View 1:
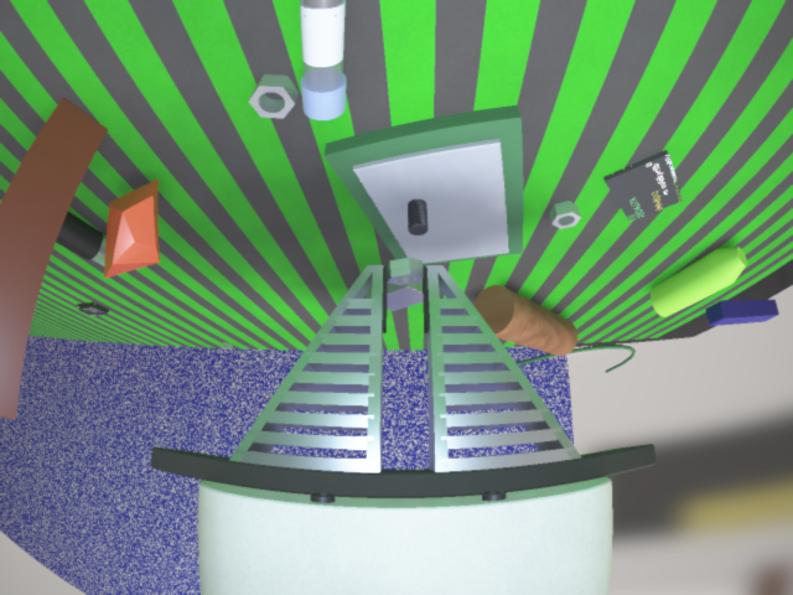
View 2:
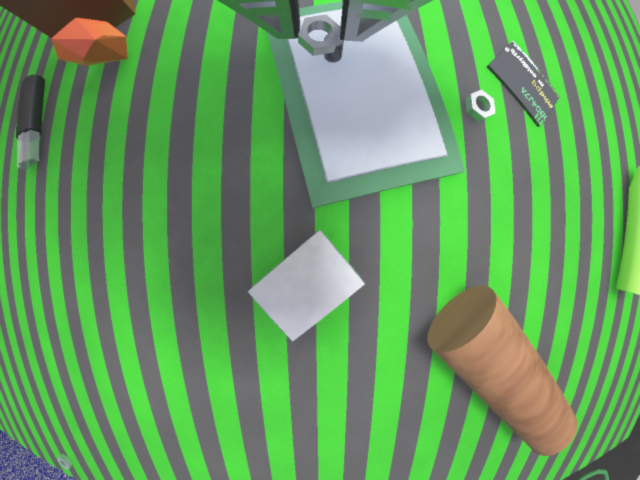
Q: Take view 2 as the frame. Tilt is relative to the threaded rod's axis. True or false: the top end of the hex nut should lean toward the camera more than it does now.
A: False
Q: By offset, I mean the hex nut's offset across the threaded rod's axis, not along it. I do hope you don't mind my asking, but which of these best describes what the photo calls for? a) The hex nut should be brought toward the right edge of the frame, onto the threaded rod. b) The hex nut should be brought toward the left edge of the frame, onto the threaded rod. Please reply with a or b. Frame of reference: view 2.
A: a
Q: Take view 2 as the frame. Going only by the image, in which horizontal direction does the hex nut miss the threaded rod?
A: Leftward
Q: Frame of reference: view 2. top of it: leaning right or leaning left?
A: right
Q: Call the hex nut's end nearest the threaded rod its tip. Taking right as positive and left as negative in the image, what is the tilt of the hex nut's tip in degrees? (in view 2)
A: -5°
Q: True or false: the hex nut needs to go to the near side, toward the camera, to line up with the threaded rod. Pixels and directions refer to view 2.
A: False
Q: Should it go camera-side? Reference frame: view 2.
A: No.
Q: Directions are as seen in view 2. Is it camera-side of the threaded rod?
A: Yes.
